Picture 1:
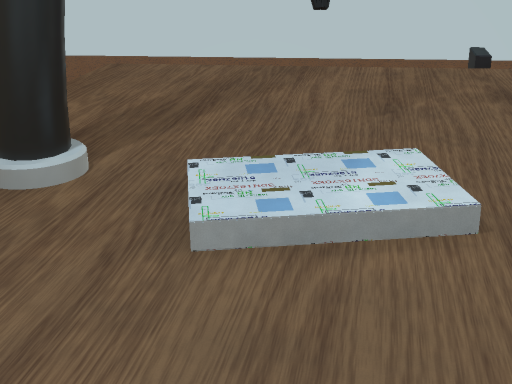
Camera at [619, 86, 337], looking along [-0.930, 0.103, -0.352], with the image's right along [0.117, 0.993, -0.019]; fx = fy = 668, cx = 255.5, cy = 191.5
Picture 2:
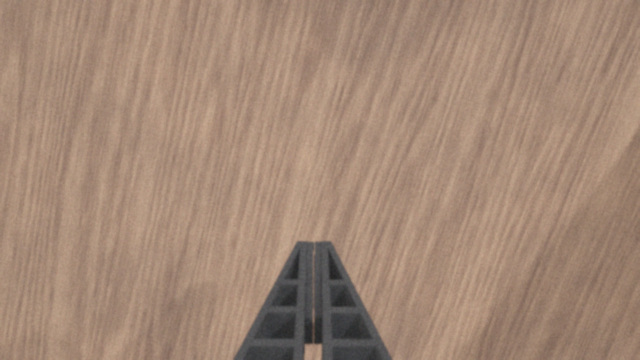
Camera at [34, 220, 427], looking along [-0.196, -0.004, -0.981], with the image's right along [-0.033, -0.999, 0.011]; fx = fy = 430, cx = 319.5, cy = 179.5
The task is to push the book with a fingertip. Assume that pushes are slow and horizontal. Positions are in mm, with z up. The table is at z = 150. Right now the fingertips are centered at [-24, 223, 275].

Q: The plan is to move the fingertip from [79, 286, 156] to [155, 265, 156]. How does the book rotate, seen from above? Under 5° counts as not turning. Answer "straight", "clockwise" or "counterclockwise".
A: clockwise
